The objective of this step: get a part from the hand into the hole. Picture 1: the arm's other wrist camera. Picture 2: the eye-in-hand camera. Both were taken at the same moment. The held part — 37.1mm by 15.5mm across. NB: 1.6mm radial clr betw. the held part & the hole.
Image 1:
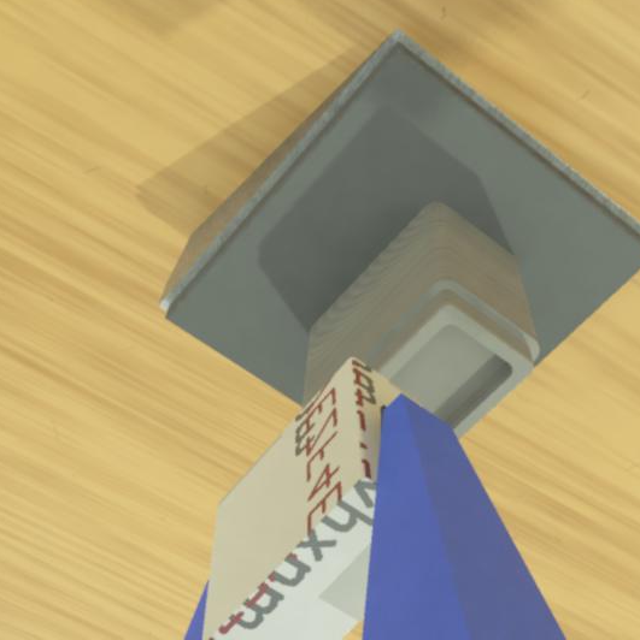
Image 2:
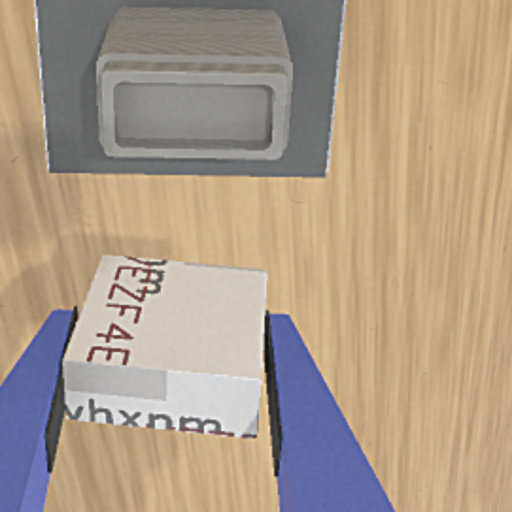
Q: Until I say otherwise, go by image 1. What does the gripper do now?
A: Tilt the part's rear end 4 degrees left and 5 degrees away from the camera, pivoting on its leading end. Shift the part 18.9 mm right and 17.4 mm away from the camera. Then push it straight in.
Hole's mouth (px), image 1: (419, 407)
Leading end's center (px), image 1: (318, 454)
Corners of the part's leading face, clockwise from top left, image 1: (351, 354), (423, 403), (287, 547), (215, 505)
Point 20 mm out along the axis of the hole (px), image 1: (423, 473)
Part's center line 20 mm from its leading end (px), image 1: (320, 534)
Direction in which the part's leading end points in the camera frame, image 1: [-0.08, -0.35, 0.93]
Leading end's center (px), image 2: (183, 288)
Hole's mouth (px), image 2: (193, 117)
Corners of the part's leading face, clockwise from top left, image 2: (101, 254), (267, 268), (263, 323), (103, 308)
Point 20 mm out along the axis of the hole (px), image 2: (192, 157)
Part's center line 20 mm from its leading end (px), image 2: (169, 354)
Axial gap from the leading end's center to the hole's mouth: 35.0 mm
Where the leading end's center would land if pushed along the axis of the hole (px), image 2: (187, 201)
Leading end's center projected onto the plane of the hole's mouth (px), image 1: (326, 338)
